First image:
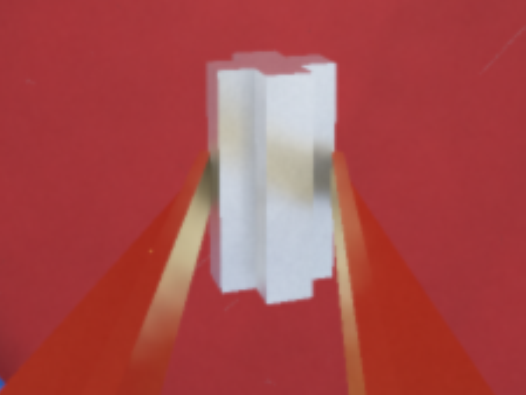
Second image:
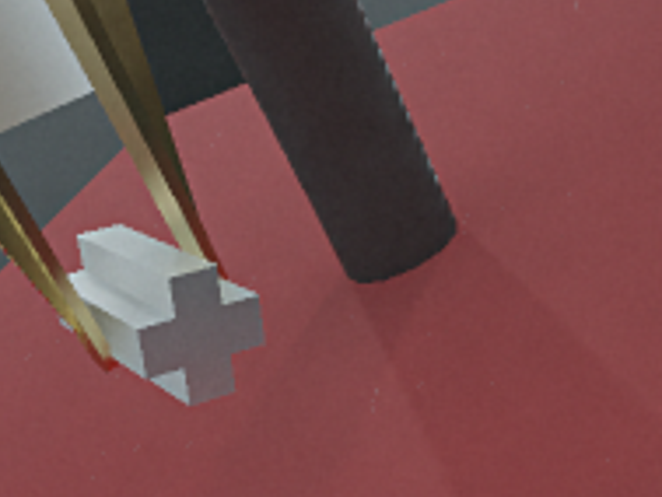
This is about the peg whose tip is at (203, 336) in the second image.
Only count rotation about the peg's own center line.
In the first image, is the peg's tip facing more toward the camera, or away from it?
Away

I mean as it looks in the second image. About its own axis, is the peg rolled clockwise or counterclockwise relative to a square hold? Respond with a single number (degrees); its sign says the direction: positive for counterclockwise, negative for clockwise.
-20
